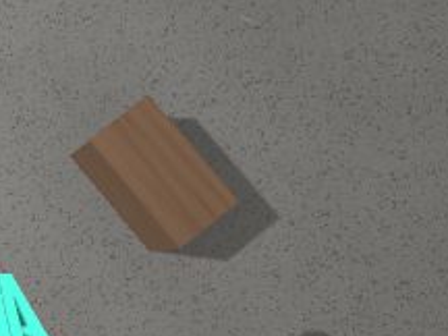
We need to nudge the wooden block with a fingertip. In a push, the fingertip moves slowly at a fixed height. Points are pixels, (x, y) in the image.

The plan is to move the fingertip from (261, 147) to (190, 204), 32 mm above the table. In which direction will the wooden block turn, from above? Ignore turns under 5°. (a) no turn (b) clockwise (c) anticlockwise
b
